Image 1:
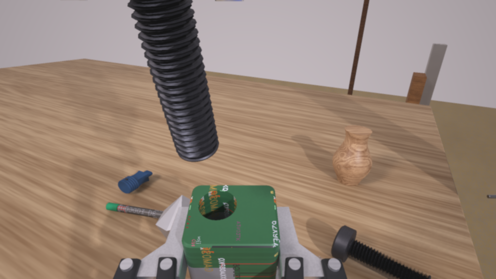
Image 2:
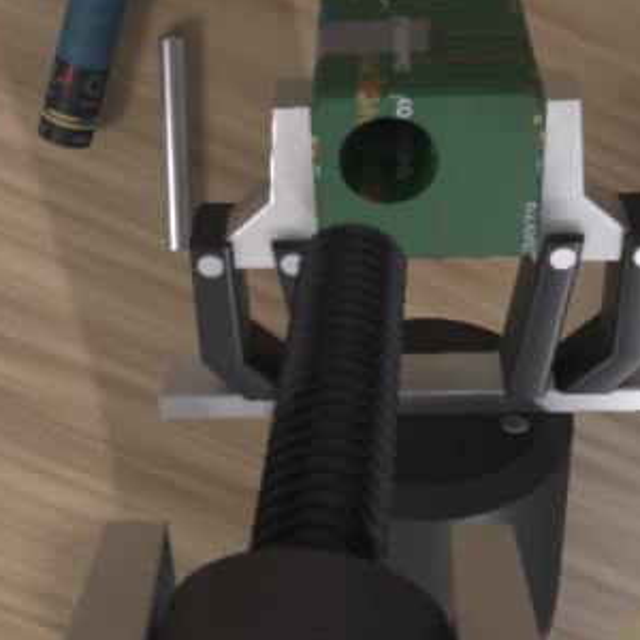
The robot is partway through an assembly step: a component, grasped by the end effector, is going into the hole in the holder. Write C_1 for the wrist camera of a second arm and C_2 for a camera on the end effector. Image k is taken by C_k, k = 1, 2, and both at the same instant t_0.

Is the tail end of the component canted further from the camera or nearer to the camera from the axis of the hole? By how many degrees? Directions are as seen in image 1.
4.8 degrees nearer
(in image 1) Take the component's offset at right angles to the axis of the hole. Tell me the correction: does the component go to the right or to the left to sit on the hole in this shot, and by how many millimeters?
To the right, 5 millimeters
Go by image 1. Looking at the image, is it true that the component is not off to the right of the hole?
Yes
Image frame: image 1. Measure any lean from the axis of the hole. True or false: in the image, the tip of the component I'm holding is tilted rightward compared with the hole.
True
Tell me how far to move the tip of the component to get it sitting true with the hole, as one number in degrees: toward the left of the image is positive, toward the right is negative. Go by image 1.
4.9°
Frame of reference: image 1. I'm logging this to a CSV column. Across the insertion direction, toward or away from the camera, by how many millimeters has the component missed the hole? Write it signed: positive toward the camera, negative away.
-2
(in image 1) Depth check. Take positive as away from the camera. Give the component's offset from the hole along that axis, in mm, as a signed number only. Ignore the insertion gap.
+2
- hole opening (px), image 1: [217, 204]
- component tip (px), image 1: [198, 147]
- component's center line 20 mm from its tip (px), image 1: [186, 102]
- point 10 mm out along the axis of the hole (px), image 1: [216, 188]
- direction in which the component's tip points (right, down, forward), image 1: [0.07, 0.75, 0.66]
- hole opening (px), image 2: [388, 161]
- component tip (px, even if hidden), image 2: [353, 263]
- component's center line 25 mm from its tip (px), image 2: [338, 389]
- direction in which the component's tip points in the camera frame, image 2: [0.08, -0.64, 0.76]
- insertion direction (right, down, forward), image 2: [0.02, -0.56, 0.83]
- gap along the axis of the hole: 30 mm
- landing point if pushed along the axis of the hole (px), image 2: [355, 157]
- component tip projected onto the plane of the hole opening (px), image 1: [205, 202]
